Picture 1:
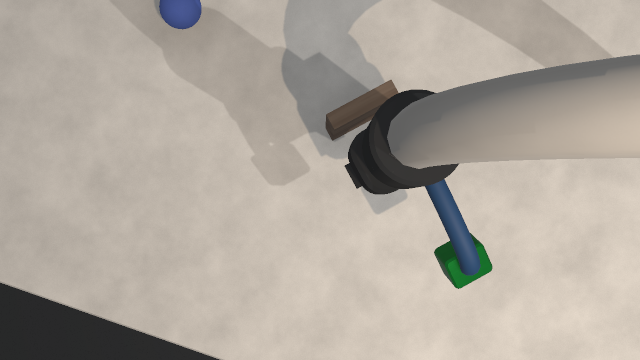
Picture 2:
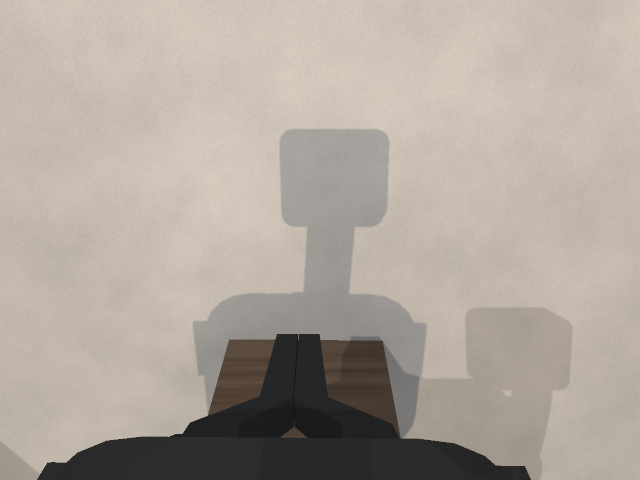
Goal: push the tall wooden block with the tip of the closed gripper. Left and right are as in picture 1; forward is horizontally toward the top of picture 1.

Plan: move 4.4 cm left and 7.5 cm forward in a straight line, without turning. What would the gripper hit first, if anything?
The tall wooden block
